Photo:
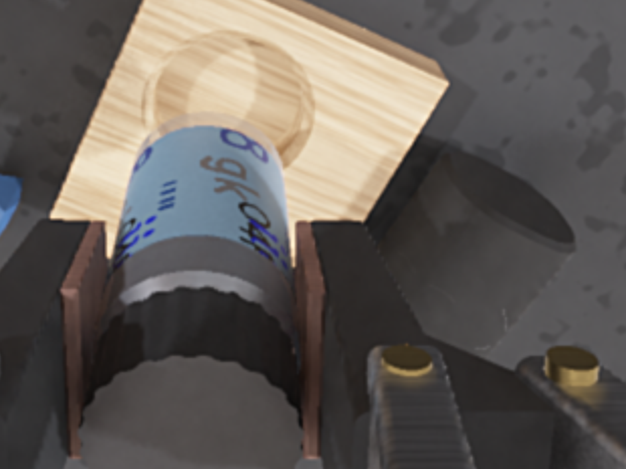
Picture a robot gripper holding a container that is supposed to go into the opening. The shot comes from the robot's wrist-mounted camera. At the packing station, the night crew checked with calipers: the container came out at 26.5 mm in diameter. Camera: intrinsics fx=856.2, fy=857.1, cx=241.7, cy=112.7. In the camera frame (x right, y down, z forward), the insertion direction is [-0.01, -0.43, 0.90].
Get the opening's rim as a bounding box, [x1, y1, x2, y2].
[151, 40, 304, 179]

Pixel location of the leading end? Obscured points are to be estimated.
x=207, y=174

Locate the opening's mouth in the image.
x=228, y=112

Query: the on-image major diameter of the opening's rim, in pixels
153 px

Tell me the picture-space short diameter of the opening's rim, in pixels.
138 px

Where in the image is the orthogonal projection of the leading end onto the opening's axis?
x=227, y=159

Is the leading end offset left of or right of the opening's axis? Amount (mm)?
Left, 3.4 mm

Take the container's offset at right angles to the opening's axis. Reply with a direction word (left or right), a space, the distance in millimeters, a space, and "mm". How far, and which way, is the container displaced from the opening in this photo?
left 3.4 mm

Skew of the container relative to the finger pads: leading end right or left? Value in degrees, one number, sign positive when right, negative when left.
0

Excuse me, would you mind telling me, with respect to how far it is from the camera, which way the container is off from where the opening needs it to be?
Too far from the camera

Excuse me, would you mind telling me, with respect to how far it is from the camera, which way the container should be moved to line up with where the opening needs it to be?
Nearer the camera

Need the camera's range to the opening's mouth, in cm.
16.6 cm

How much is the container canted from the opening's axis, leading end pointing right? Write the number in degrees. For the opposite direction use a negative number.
0

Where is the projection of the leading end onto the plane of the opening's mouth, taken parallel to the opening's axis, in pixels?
x=210, y=126

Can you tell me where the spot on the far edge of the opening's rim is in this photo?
x=225, y=179

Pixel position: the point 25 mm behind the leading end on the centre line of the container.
x=202, y=257

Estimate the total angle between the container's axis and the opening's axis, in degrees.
0 deg
